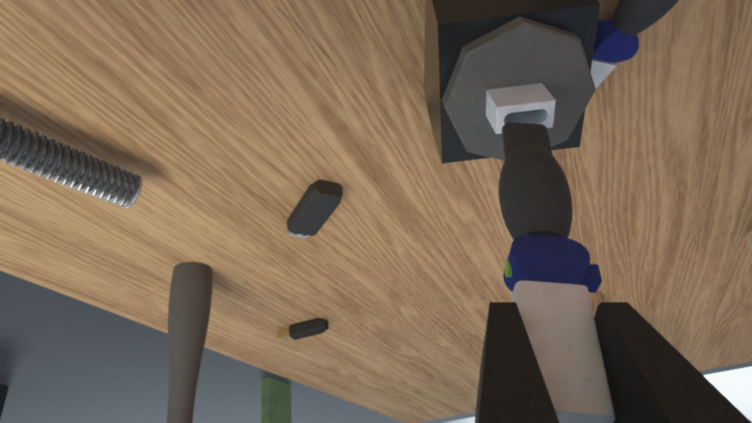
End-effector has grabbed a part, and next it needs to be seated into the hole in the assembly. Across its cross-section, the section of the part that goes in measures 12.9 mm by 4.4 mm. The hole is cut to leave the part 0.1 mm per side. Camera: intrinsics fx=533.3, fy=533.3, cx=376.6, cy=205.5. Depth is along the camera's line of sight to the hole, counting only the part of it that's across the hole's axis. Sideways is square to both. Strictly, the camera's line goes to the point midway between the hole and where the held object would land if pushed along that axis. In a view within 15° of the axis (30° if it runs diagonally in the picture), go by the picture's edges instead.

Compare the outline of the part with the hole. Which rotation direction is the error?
Clockwise
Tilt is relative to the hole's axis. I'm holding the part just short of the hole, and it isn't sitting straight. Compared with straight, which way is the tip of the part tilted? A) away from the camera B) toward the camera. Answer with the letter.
B
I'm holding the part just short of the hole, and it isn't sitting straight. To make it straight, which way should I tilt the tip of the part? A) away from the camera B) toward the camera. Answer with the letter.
A
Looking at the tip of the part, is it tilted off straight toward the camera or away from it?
Toward
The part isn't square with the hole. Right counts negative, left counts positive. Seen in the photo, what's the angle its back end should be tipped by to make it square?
-14°
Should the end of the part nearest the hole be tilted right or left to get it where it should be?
left
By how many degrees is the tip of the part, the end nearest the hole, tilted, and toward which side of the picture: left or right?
14° to the right
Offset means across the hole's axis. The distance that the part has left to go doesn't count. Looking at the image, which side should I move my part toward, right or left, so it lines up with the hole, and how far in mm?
Right, 2 mm
